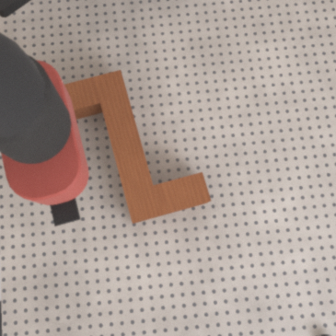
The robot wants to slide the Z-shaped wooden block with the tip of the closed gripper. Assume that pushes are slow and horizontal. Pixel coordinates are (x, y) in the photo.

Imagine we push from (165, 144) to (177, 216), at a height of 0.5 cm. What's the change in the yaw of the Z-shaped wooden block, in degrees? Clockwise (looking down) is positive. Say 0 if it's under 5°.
12
